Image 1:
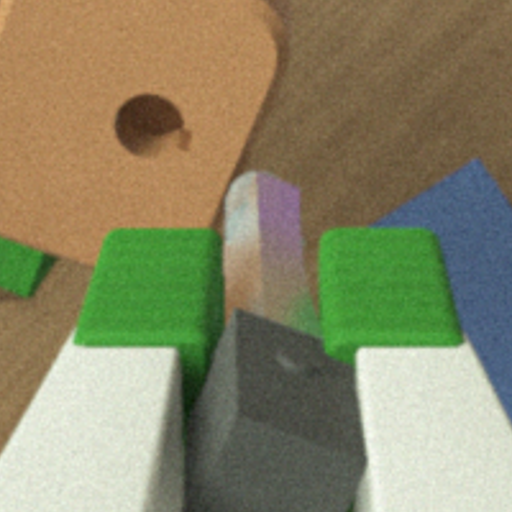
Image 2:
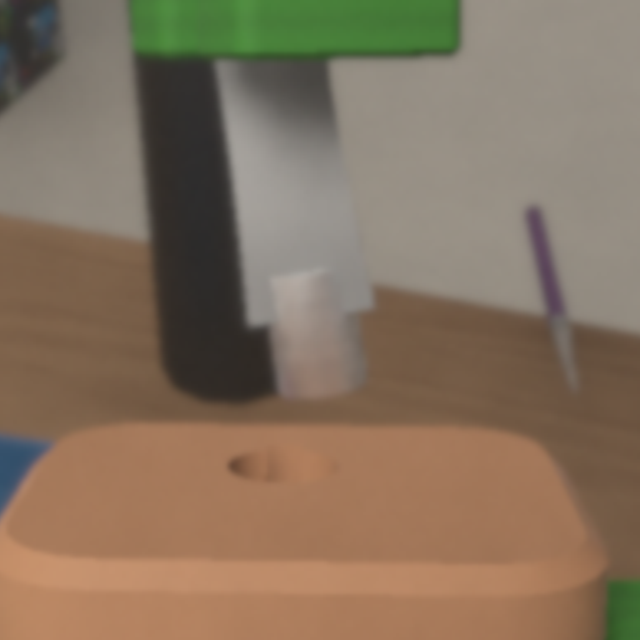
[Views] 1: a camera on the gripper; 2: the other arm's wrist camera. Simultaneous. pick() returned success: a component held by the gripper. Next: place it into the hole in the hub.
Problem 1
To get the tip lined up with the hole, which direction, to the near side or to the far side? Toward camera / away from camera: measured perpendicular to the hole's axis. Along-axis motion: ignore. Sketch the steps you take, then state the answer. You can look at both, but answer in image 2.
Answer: Image 2: tip at (324, 387), hole at (283, 465)
Image 1: tip at (258, 200), hole at (149, 126)
Let g be the gap along the axis, d the offset away from image 2's camera, and s the offset to the right in image 2
s ≈ 2.6 mm
In image 2 it looks 5.3 mm out along the axis: 0.95 g + 0.3 d = 5.3
In image 1 it looks 12.0 mm across the axis (right is positive): 1.0 d - 0.04 s = 12.0
Solving: g = 1.8 mm, d = 12.1 mm
=> Near side

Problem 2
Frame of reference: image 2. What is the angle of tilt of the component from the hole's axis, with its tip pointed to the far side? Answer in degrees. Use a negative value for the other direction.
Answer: 0

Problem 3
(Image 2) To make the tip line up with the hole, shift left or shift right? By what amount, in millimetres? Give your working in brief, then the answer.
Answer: Tip at (324, 387), hole at (283, 465)
Gap along the axis ≈ 1.8 mm
Pushed straight in, it lands at (323, 412)
Its miss has a component of 40.1 px right
Scale that way ≈ 15.62 px/mm
Offset = 40.1 / 15.62 = 2.6 mm
=> Left, 2.6 mm

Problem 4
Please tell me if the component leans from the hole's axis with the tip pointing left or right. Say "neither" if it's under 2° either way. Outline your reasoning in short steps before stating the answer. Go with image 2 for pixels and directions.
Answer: Tip at (324, 387)
20 mm back along its center line: (278, 94)
If it were straight, that would be at (327, 91)
The difference has a component of 48.8 px left
At about 15.31 px/mm, that's 48.8 / 15.31 = 3.2 mm
Its rear end leans asin(3.2 / 20) = 9° that way, so its tip points right
=> Right
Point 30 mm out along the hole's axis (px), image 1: (92, 300)
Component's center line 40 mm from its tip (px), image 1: (270, 417)
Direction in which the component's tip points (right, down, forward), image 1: [-0.05, -0.18, 0.98]
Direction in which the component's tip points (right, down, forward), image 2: [0.15, 0.97, 0.18]
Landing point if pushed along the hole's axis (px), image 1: (259, 192)

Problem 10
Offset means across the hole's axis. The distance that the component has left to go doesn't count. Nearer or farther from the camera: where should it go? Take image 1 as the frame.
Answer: nearer

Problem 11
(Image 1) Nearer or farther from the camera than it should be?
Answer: farther
